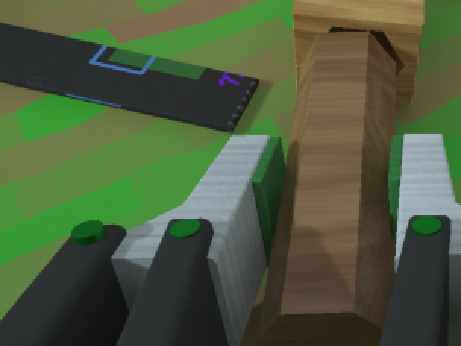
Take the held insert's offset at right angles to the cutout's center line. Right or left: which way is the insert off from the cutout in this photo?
It's off to the left.
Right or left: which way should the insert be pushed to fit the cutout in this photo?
It should be pushed to the right.
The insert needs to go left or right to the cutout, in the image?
Right
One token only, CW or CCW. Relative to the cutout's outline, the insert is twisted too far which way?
CCW
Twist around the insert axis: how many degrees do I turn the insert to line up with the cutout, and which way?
7.5°, clockwise
